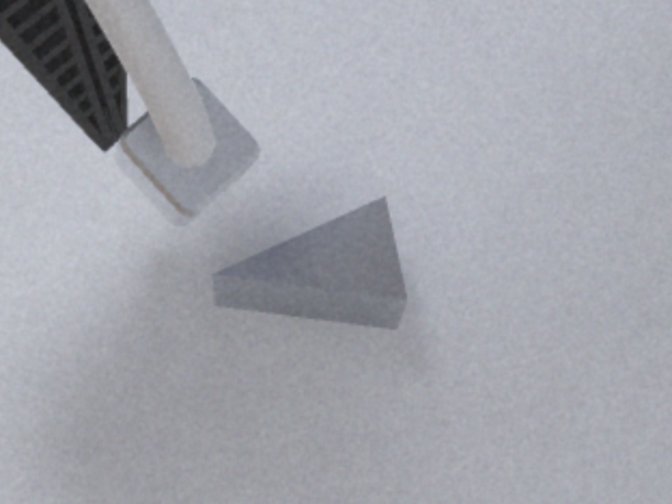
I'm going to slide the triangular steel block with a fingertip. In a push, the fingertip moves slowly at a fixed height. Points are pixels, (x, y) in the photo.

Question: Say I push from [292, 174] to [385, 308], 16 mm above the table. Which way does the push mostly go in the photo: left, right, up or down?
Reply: down

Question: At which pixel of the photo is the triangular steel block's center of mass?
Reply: [332, 272]

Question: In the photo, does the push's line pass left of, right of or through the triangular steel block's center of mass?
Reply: Right of it

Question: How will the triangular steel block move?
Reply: It slides, and turns clockwise by about 40° (seen from above).
